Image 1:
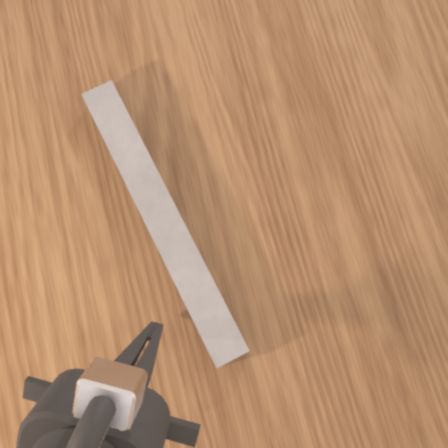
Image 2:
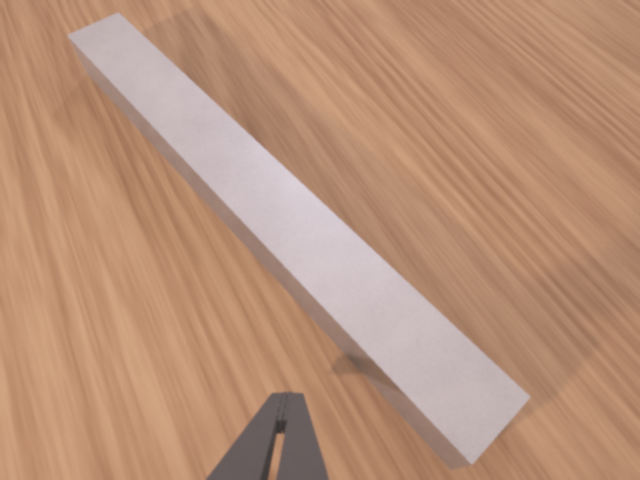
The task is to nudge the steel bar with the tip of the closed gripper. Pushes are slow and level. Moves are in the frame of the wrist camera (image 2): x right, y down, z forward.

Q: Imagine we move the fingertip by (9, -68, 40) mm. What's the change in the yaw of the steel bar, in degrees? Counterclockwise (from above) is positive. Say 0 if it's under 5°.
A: 15

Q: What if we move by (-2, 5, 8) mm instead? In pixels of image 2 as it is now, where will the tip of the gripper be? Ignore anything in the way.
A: (284, 403)
